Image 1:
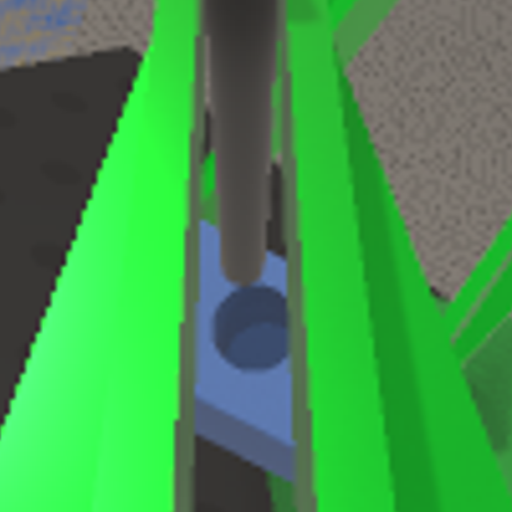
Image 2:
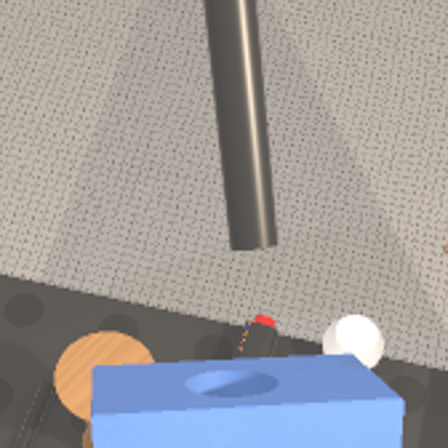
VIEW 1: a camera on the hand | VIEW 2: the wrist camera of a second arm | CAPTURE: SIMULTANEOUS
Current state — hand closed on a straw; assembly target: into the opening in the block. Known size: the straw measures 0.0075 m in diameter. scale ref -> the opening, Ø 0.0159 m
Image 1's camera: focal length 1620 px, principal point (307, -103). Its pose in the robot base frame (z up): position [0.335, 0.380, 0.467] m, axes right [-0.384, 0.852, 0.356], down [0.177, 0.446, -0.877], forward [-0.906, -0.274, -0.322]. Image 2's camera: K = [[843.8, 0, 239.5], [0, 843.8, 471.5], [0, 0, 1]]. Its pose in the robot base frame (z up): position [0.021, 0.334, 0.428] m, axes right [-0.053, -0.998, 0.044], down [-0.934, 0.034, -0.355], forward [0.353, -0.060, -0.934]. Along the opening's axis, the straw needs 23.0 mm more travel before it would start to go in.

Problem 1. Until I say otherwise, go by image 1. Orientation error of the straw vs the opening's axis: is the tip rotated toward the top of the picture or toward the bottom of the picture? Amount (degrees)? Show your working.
Tip at (242, 263)
50 mm back along its center line: (242, 192)
If it were straight, that would be at (218, 169)
The difference has a component of 23.1 px toward the bottom of the picture
At about 6.72 px/mm, that's 23.1 / 6.72 = 3.4 mm
Its tail end leans asin(3.4 / 50) = 4° that way, so its tip points toward the top of the picture
Answer: up, 4°
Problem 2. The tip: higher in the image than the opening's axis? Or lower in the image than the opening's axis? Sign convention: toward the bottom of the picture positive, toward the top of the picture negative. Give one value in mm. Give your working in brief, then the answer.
Tip at (242, 263), opening at (255, 327)
Gap along the axis ≈ 23.0 mm
Pushed straight in, it lands at (251, 298)
Its miss has a component of 29.7 px toward the top of the picture
Scale that way ≈ 5.49 px/mm
Offset = 29.7 / 5.49 = 5.4 mm
Answer: -5.4
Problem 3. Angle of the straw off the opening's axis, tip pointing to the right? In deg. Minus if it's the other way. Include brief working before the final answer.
Tip at (242, 263)
50 mm back along its center line: (242, 192)
If it were straight, that would be at (218, 169)
The difference has a component of 25.0 px to the right
At about 6.96 px/mm, that's 25.0 / 6.96 = 3.6 mm
Its tail end leans asin(3.6 / 50) = 4° that way, so its tip points to the left
Answer: -4
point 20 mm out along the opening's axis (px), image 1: (247, 299)
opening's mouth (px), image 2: (232, 383)
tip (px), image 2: (254, 246)
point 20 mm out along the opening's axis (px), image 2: (230, 262)
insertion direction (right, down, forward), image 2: [0.01, 0.92, 0.38]
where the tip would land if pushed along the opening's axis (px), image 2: (254, 389)
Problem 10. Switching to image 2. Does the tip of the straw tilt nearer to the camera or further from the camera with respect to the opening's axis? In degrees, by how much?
nearer, 1°
